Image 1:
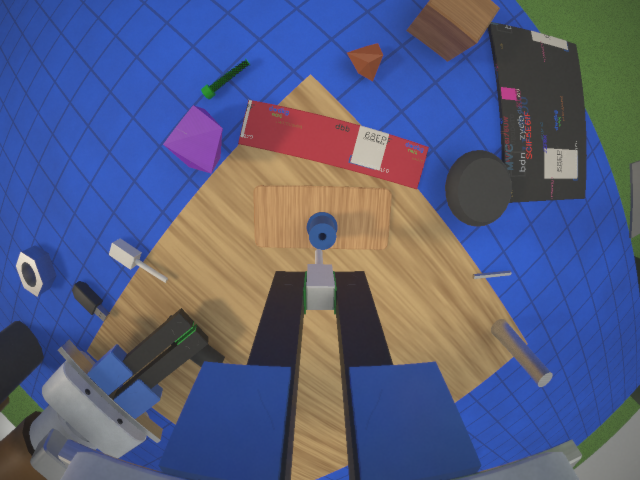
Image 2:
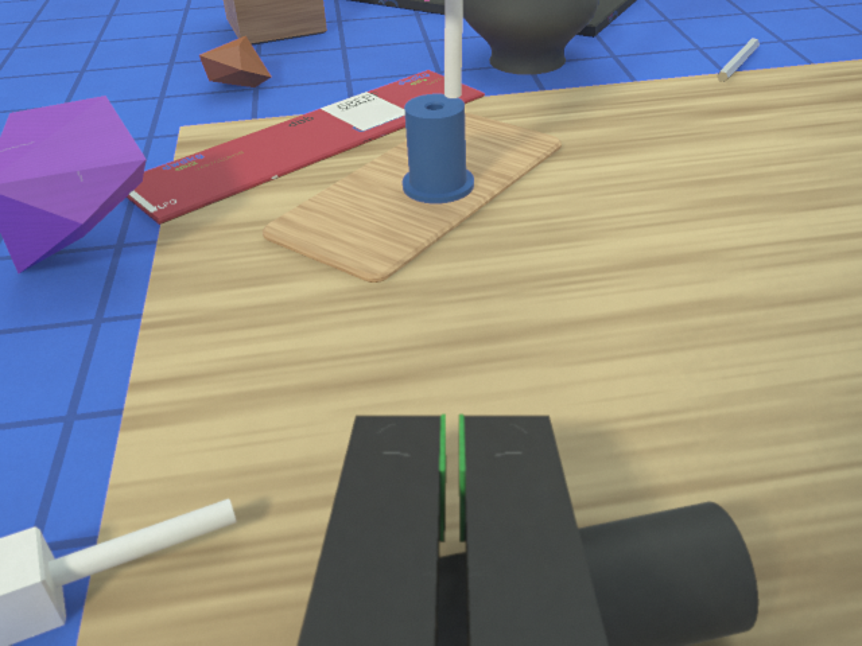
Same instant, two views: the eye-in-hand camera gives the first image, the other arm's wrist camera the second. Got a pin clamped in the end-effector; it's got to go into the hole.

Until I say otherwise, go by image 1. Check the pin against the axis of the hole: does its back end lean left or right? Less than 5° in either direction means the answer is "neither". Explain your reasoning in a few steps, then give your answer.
Tip at (318, 252)
50 mm back along its center line: (320, 298)
If it were straight, that would be at (318, 293)
The difference has a component of 1.6 px right
At about 2.52 px/mm, that's 1.6 / 2.52 = 0.6 mm
Its back end leans asin(0.6 / 50) = 1° that way, so its tip points left
So: neither

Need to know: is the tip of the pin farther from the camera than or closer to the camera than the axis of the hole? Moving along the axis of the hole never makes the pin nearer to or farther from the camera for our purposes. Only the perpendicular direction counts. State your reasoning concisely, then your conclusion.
Image 1: tip at (318, 252), hole at (322, 236)
Image 2: tip at (452, 94), hole at (434, 105)
Let g be the gap along the axis, d the offset away from image 1's camera, and s the offset to the right in image 1
s ≈ -2.4 mm
In image 1 it looks 8.5 mm out along the axis: 0.27 g + 0.96 d + 0.02 s = 8.5
In image 2 it looks 2.4 mm out along the axis: 0.92 g - 0.23 d + 0.33 s = 2.4
Solving: g = 5.3 mm, d = 7.4 mm
So: Farther

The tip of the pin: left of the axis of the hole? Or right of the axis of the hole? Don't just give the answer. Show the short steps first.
Tip at (318, 252), hole at (322, 236)
Gap along the axis ≈ 5.4 mm
Pushed straight in, it lands at (318, 249)
Its miss has a component of 4.3 px left
Scale that way ≈ 1.77 px/mm
Offset = 4.3 / 1.77 = 2.4 mm
So: Left

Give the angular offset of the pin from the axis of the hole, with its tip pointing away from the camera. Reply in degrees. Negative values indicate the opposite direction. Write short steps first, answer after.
If it were straight, the pin would be seen about 19° from end-on
It's seen about 21° from end-on
Its back end leans 21 - 19 = 2° farther from the camera, so its tip points closer to the camera
So: -2
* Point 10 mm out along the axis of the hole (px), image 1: (322, 242)
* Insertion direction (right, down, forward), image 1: [-0.01, -0.28, 0.96]
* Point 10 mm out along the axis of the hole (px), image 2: (432, 67)
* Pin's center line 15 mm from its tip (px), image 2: (453, 34)
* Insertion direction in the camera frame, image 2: [0.03, 0.79, 0.61]
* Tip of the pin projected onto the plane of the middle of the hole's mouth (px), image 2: (453, 115)
